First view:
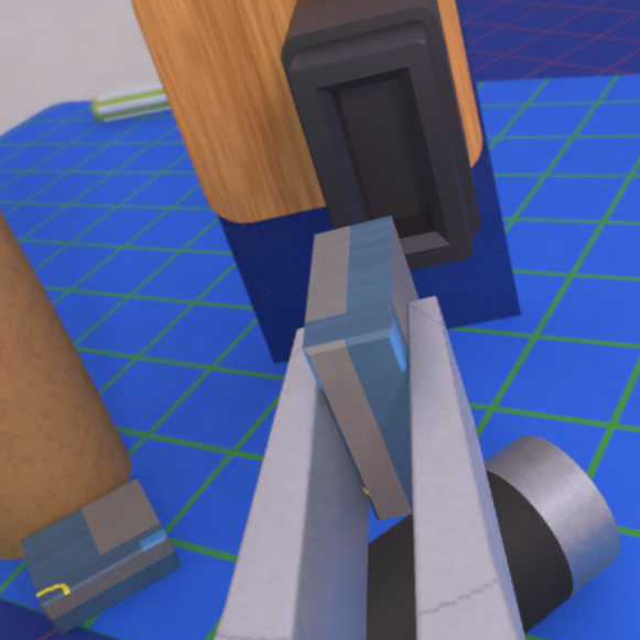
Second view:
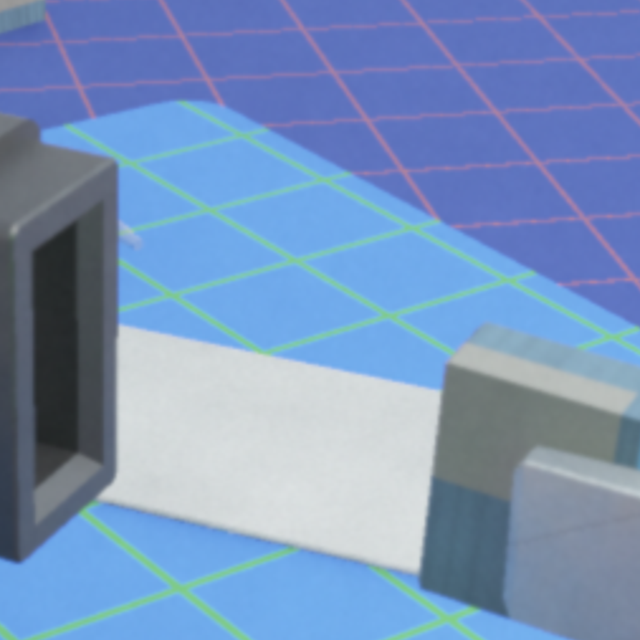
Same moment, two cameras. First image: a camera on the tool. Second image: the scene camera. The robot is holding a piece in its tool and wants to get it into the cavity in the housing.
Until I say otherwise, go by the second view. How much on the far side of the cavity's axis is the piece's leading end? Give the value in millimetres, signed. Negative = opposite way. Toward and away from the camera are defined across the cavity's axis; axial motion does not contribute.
0

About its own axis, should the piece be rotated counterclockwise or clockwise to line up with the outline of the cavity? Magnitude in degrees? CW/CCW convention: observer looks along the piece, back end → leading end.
2.4 degrees clockwise

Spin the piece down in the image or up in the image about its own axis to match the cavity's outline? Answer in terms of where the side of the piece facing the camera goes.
up

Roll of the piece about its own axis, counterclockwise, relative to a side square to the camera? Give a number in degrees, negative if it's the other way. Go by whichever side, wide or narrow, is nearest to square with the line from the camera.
33.4

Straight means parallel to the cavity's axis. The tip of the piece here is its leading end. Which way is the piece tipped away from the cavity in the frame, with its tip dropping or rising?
rising
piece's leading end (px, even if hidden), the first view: [384, 310]
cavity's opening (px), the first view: [385, 170]
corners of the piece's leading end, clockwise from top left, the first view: [320, 235], [388, 218], [440, 377], [380, 390]
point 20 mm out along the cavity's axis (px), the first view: [385, 229]
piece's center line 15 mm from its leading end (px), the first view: [384, 389]
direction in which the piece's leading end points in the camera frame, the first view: [0.00, -0.60, 0.80]
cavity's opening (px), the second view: [69, 363]
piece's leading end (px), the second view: [447, 455]
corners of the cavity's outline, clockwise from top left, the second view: [41, 261], [94, 223], [94, 457], [44, 500]
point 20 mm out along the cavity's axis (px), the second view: [242, 408]
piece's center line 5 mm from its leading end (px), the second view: [495, 471]
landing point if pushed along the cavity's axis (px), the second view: [69, 359]
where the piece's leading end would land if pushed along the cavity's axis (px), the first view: [385, 167]

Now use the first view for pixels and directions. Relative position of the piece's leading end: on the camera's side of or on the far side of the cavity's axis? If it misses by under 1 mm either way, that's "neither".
neither
